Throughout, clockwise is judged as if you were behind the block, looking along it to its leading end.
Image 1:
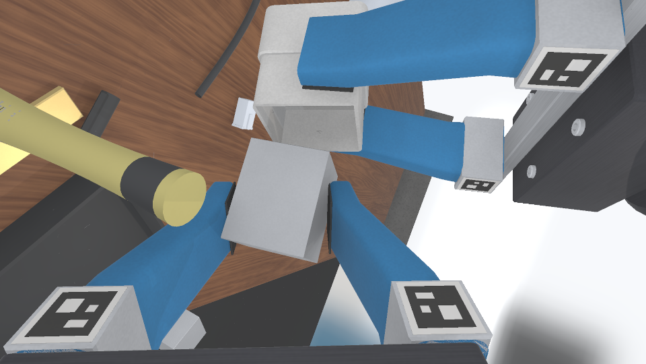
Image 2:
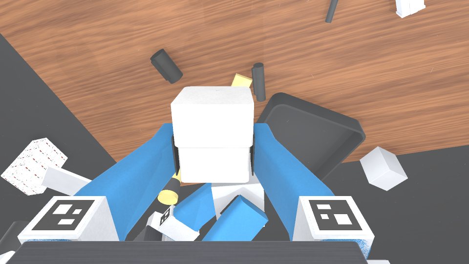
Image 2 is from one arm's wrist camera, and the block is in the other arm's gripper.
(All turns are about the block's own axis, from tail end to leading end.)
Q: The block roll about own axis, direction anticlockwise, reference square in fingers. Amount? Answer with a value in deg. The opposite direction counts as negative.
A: +10
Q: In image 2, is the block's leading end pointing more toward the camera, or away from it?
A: toward
